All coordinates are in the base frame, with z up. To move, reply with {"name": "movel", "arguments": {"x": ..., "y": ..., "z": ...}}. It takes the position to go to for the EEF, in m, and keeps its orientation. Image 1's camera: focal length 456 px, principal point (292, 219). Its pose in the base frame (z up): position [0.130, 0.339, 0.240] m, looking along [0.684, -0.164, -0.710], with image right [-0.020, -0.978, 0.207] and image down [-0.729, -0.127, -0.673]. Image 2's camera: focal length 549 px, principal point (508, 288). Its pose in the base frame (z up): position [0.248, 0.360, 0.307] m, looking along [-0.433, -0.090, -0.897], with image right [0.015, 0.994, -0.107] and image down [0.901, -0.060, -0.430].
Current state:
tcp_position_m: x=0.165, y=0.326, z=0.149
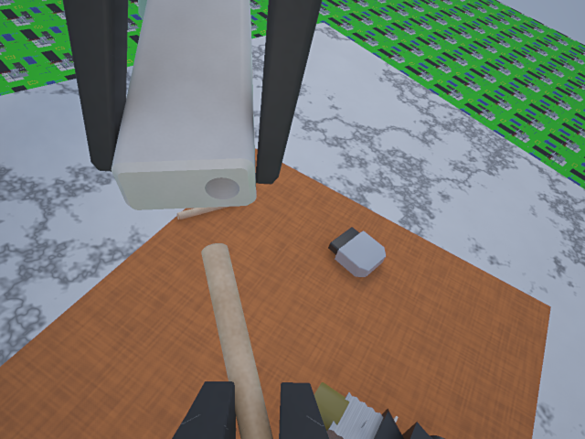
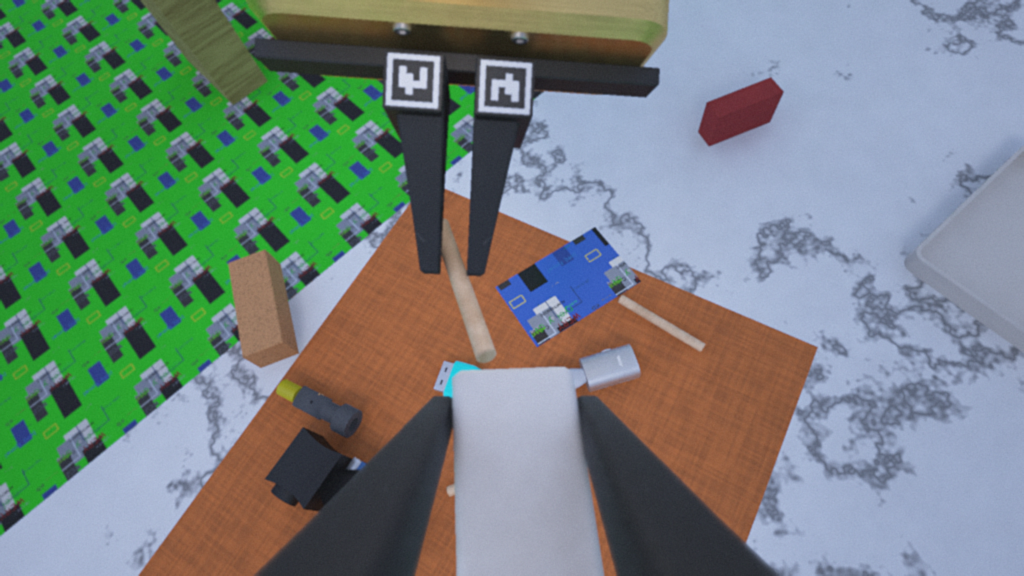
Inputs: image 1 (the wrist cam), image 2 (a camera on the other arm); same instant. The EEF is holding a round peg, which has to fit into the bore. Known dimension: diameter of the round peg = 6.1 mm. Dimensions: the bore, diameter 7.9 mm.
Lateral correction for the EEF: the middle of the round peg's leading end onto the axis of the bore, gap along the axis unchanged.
{"name": "movel", "arguments": {"x": 0.164, "y": 0.325, "z": 0.157}}
